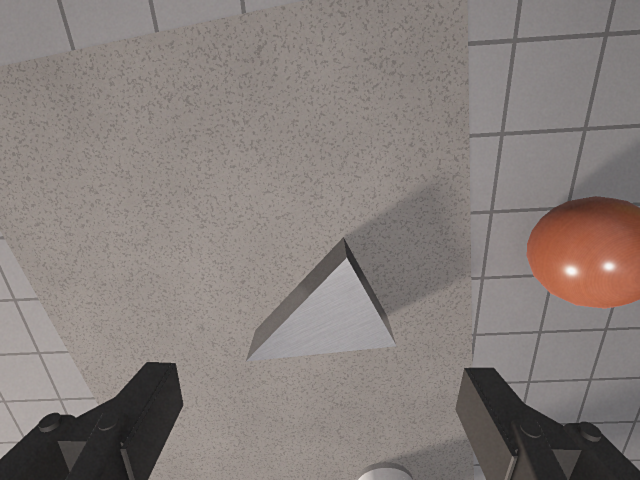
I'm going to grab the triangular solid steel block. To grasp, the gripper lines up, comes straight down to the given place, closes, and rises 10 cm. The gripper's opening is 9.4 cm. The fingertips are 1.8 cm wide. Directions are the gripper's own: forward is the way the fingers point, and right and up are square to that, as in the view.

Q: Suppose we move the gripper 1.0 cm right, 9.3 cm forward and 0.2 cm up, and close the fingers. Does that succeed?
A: No.

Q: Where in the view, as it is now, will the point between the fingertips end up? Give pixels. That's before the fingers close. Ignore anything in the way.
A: [338, 263]

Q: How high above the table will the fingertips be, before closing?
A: 2.4 cm
